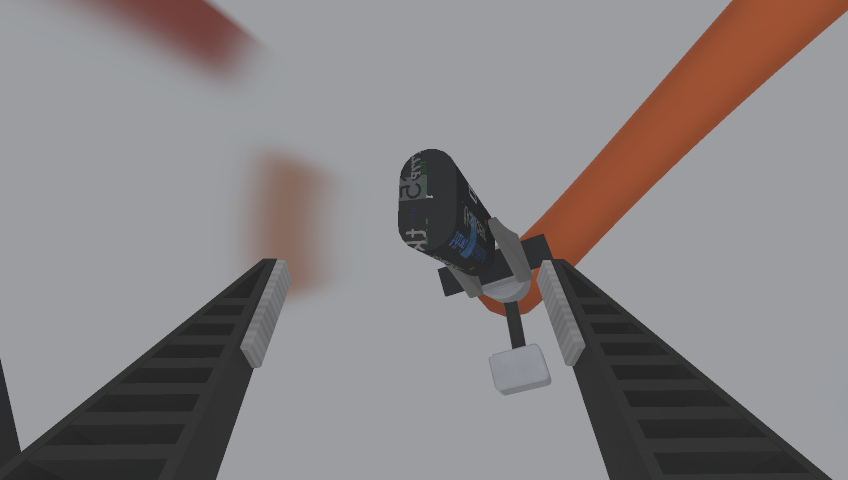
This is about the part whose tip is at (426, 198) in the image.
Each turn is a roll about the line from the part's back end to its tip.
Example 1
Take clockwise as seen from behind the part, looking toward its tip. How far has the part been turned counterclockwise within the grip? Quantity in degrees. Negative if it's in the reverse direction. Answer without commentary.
+17
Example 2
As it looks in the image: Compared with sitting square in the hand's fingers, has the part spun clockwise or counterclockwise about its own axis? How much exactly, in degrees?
17° clockwise
